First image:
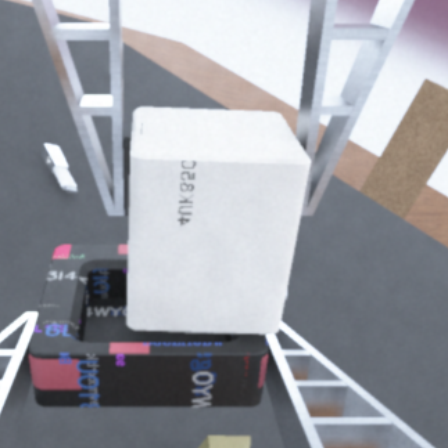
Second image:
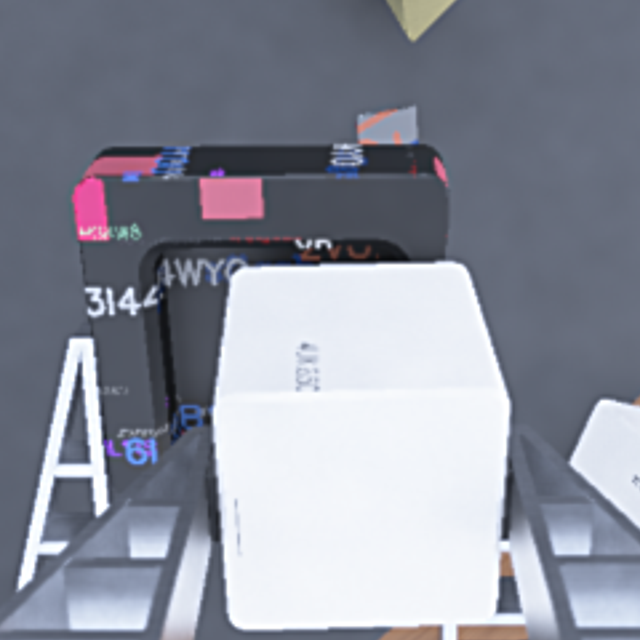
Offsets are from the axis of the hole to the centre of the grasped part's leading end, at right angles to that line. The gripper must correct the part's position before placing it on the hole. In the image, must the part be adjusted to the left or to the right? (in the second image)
To the left
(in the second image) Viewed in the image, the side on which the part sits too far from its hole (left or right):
Right
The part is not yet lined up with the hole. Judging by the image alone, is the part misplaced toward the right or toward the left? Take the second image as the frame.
Toward the right
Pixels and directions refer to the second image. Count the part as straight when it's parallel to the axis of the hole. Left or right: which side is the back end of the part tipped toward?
Right
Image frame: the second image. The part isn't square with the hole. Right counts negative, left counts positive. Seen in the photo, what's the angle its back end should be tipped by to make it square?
2°
